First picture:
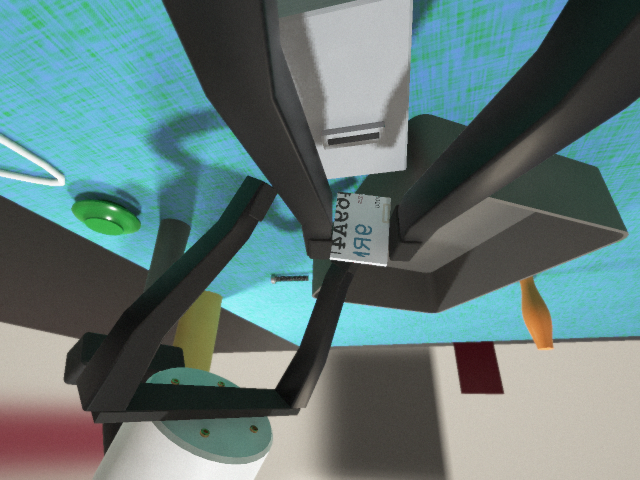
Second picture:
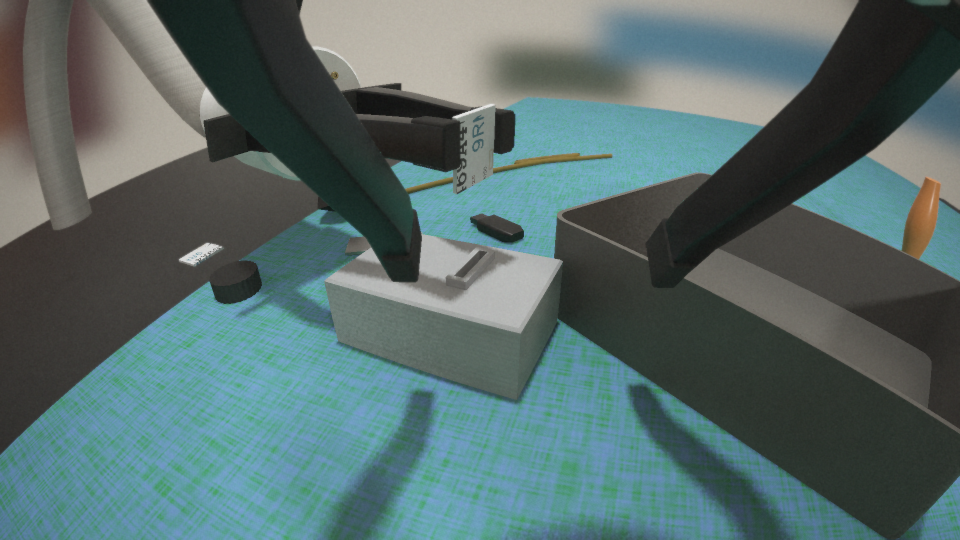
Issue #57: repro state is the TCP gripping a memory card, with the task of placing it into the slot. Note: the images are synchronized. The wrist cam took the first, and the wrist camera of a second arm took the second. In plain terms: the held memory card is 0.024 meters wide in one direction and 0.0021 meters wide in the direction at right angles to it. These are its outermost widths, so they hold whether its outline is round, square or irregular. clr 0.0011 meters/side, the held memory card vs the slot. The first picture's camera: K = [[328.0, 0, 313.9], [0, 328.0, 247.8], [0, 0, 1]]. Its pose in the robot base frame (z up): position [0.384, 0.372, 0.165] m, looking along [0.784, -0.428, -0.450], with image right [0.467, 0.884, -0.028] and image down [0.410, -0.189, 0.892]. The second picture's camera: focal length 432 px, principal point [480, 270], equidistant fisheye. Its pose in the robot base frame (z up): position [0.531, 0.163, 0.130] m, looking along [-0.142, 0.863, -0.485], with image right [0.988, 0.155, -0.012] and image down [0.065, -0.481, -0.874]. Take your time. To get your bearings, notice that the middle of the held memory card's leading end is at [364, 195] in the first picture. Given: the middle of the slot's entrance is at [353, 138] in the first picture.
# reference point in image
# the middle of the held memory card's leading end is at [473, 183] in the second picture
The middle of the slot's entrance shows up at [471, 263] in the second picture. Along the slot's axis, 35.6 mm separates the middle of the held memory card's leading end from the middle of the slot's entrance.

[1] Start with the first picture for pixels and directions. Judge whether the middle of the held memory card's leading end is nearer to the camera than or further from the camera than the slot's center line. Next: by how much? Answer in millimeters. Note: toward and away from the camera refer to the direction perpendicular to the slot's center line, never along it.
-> 0 mm
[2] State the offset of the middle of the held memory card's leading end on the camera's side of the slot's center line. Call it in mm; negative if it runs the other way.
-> 0
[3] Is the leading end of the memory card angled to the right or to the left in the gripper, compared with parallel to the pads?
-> right
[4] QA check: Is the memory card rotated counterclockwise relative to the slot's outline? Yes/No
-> No
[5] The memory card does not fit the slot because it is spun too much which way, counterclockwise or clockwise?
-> clockwise
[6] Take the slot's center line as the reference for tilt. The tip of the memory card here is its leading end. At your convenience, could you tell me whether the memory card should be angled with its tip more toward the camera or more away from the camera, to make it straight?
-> Away
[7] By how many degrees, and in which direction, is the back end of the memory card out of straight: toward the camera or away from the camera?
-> 6°, away from the camera
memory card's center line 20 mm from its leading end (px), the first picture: [360, 236]
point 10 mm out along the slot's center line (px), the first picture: [353, 153]
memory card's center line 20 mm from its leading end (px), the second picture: [474, 139]
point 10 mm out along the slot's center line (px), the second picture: [471, 242]
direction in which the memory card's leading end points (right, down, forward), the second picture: [-0.02, 0.79, 0.61]
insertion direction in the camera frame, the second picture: [0.01, 0.87, 0.49]
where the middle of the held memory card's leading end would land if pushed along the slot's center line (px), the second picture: [475, 259]
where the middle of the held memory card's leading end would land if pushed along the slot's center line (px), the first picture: [361, 137]
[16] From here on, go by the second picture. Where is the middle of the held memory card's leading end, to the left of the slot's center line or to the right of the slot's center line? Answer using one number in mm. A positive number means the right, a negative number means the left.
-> +2
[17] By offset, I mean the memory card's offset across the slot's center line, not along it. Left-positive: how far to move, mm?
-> 2 mm
